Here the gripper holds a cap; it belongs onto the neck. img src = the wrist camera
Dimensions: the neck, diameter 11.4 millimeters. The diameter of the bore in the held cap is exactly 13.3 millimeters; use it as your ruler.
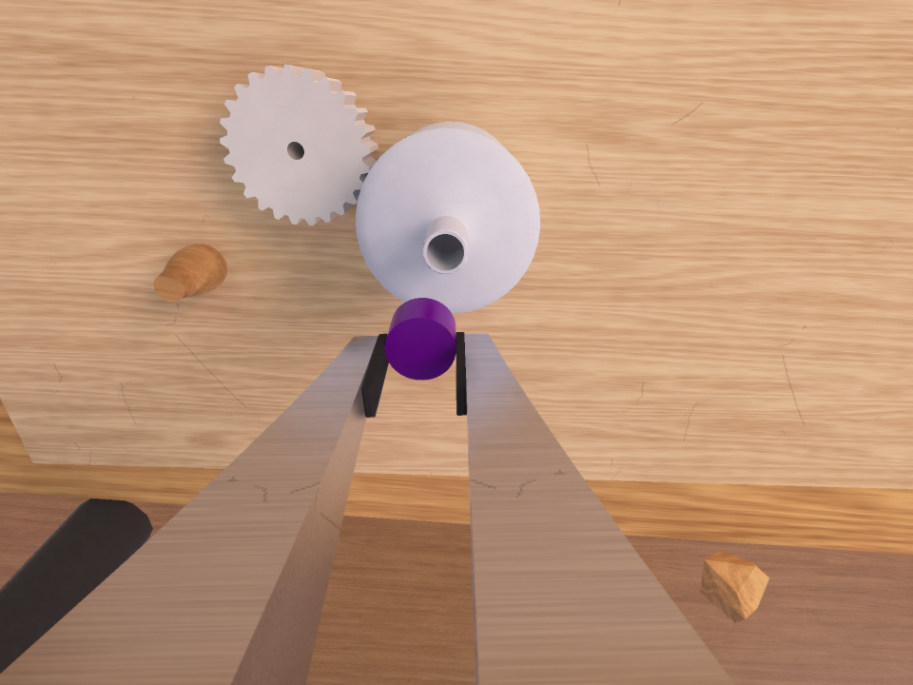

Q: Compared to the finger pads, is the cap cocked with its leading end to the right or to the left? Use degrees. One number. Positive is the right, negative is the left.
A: 0
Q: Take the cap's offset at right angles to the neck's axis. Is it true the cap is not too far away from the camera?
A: No
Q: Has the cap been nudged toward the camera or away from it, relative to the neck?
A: Away from it
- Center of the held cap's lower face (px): (423, 327)
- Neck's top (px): (445, 252)
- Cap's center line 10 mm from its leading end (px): (421, 346)
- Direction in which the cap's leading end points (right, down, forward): [-0.01, -0.47, 0.88]
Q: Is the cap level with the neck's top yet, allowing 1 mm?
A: No
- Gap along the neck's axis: 8.6 mm
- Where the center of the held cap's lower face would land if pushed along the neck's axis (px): (426, 313)
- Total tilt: 1 deg
